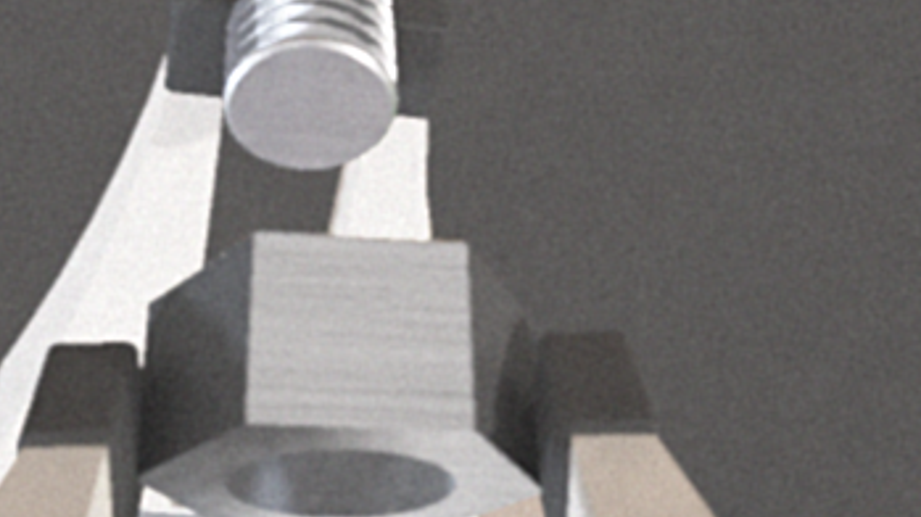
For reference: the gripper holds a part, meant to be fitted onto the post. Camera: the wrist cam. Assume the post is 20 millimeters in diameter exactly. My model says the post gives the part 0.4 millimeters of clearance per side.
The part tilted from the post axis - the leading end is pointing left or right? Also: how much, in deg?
Right, 1°

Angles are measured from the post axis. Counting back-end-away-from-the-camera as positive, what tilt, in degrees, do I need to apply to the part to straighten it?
-18 degrees

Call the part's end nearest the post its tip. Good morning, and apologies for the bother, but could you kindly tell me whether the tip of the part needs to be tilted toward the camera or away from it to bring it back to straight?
Away

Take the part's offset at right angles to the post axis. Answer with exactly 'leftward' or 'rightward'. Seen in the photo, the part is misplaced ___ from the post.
rightward

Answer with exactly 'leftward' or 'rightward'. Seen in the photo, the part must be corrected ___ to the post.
leftward
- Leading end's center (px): (342, 308)
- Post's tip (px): (310, 109)
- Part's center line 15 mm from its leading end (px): (341, 464)
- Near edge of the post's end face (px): (310, 46)
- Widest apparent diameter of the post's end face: 163 px
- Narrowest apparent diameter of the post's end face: 122 px
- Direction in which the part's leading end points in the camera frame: [-0.01, -0.83, 0.56]
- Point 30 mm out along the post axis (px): (307, 319)
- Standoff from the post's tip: 29 mm
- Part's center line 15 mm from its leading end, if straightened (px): (343, 439)
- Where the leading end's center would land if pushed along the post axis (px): (340, 109)
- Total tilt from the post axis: 18°
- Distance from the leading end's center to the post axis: 3 mm
